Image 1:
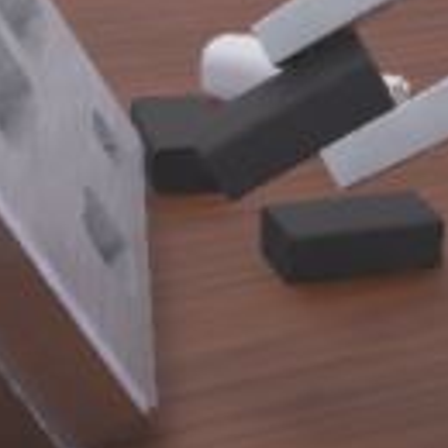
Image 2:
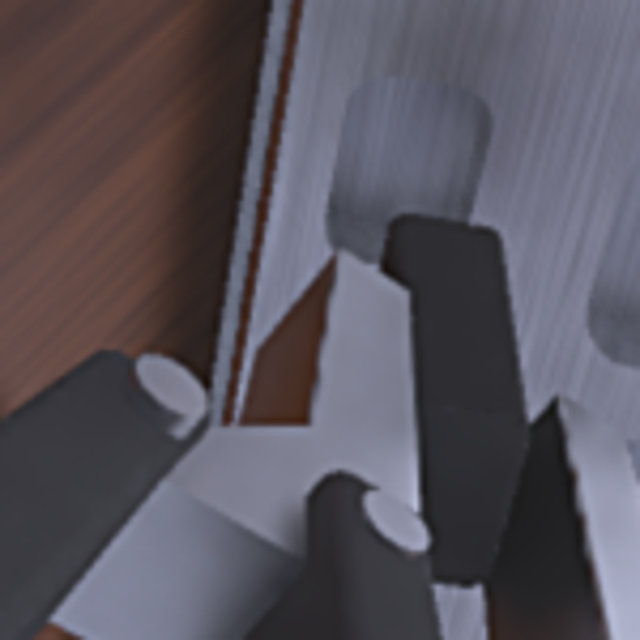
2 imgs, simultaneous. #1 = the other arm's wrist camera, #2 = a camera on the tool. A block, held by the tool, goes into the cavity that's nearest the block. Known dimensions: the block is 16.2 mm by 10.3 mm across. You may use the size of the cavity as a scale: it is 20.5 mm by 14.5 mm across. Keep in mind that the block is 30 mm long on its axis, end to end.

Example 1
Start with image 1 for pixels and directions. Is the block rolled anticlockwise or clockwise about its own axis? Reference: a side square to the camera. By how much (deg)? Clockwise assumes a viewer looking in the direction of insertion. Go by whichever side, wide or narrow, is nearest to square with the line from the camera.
21° anticlockwise

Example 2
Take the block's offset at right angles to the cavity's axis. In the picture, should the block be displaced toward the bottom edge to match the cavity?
Yes

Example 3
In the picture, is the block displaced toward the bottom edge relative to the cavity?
No

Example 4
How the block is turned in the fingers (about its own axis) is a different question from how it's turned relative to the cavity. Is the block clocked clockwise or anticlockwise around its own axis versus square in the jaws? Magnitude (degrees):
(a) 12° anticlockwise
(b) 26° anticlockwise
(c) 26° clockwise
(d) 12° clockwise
b

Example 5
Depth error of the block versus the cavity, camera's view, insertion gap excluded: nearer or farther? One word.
farther

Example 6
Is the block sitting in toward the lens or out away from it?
out
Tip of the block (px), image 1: (212, 161)
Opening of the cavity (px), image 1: (108, 239)
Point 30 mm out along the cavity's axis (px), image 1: (270, 147)
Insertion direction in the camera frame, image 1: [-0.86, 0.50, -0.01]
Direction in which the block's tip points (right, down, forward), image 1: [-0.86, 0.50, -0.01]
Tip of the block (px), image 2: (430, 299)
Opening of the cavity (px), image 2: (406, 177)
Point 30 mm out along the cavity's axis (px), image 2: (413, 332)
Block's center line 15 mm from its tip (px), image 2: (436, 390)
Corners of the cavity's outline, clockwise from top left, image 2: (352, 68), (501, 95), (456, 278), (317, 255)
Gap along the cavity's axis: 20.8 mm
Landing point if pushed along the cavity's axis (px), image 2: (424, 196)
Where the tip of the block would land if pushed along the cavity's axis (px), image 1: (101, 224)
